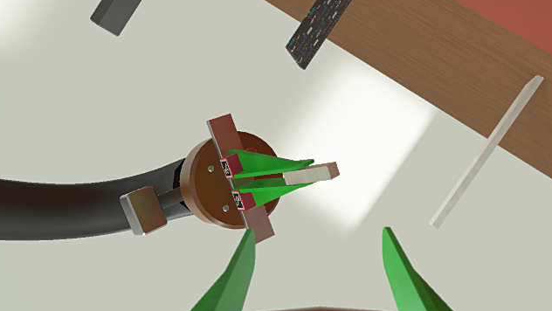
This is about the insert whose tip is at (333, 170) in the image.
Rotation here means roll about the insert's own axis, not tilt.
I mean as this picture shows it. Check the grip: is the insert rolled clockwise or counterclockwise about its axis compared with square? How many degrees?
Counterclockwise, 1.1 degrees
